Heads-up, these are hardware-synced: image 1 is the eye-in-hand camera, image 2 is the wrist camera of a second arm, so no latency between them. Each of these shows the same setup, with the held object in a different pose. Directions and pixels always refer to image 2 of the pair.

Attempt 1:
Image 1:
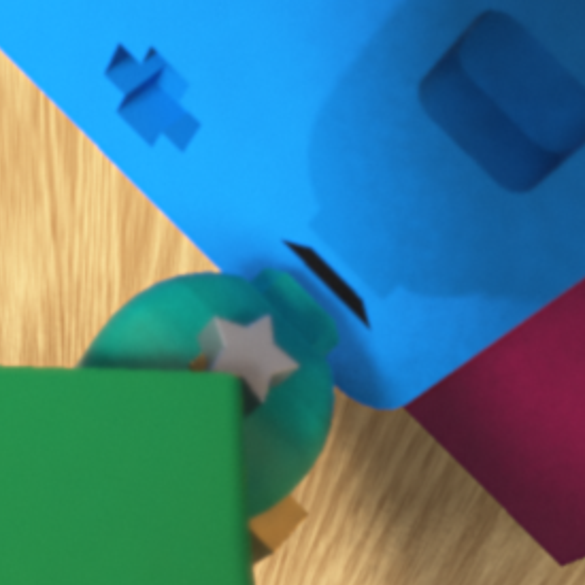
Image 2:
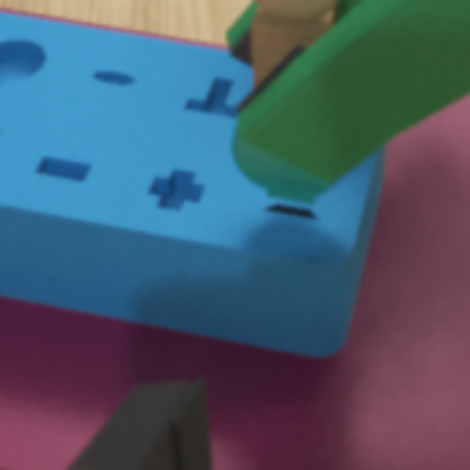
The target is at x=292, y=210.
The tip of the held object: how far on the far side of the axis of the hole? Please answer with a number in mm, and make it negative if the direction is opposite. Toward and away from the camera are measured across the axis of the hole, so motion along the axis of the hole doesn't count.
0.0
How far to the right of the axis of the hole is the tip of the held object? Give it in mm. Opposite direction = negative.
-0.2
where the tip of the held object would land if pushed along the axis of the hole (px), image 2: x=291, y=210

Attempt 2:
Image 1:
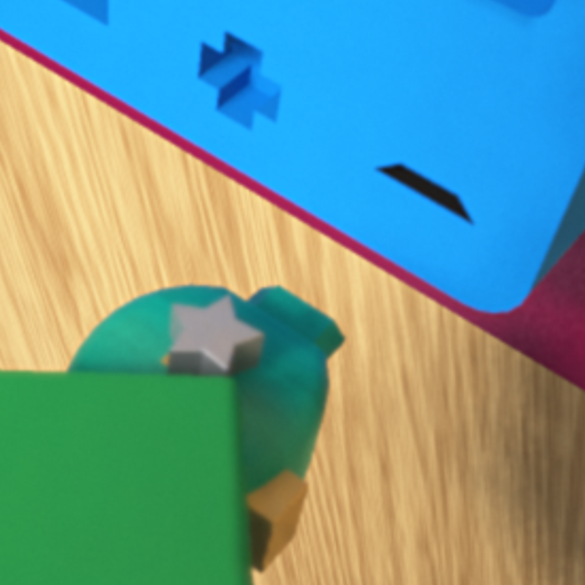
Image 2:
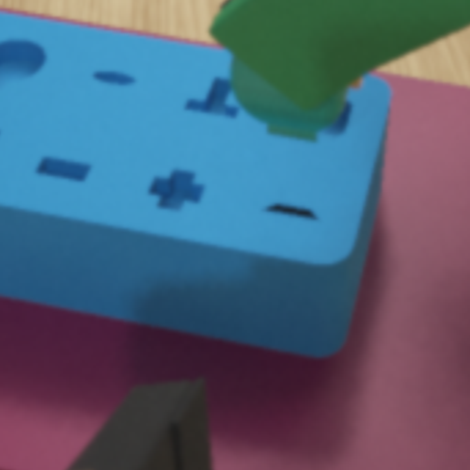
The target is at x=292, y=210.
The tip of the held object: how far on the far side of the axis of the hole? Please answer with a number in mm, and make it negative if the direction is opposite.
0.0
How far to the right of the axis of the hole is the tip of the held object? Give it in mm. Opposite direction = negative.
0.0
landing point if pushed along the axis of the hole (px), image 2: x=292, y=210

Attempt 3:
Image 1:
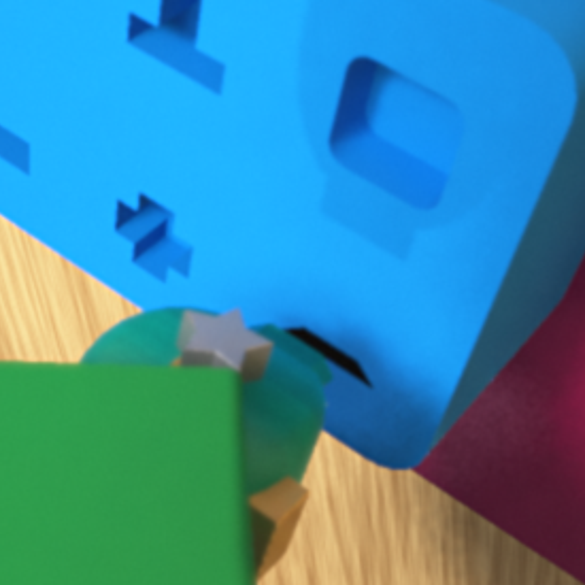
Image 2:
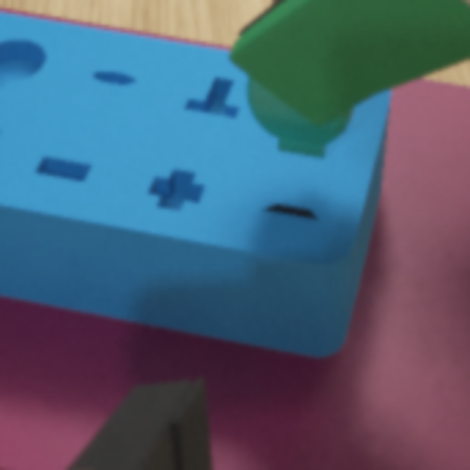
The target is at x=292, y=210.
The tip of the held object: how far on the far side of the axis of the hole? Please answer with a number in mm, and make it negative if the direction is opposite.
8.7
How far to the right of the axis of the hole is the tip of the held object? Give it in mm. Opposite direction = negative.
1.9
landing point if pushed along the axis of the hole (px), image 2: x=301, y=181

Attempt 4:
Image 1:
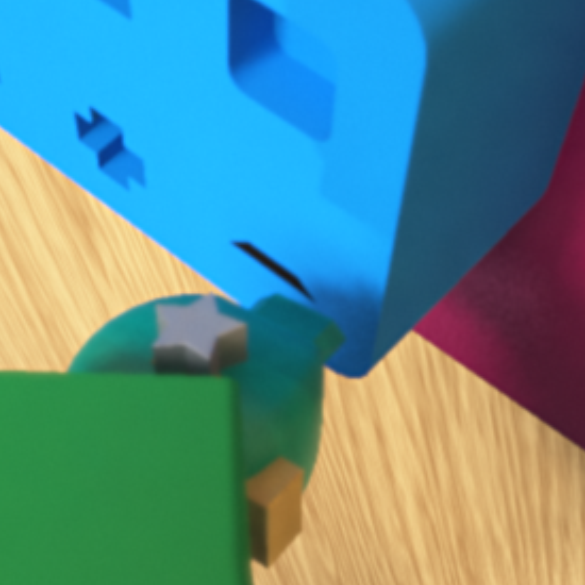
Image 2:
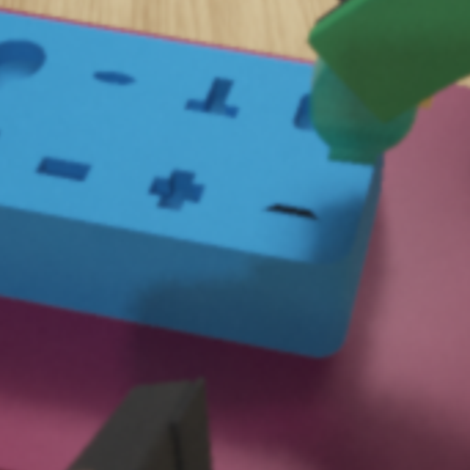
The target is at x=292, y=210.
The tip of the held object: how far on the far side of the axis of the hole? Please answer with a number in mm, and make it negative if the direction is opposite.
8.1
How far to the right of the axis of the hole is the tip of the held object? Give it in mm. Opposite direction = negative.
12.5
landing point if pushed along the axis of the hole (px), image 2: x=349, y=185

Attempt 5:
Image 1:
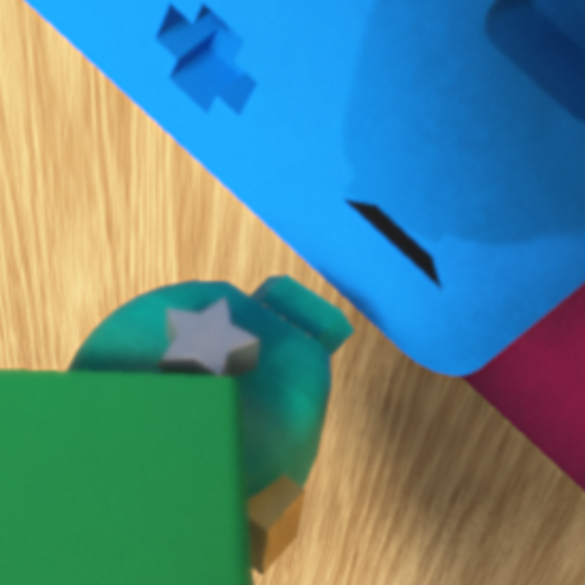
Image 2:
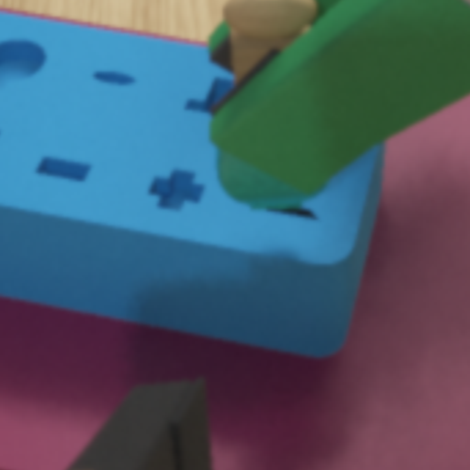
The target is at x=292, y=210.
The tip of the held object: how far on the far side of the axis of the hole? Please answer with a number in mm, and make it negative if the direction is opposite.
-5.4
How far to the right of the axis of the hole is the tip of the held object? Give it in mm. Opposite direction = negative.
-3.5
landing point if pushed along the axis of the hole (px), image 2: x=276, y=229
